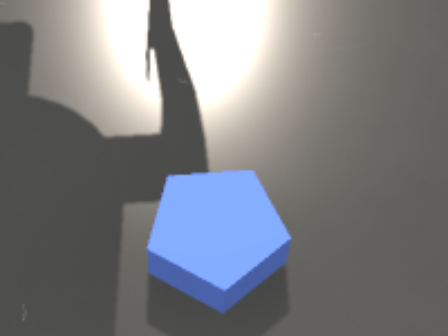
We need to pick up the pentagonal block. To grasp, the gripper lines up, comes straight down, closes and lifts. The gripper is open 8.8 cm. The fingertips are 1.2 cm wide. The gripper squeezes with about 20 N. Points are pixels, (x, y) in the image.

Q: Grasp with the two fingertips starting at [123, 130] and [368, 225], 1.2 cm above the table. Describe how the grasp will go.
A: A finger catches its edge, and pushes it aside.
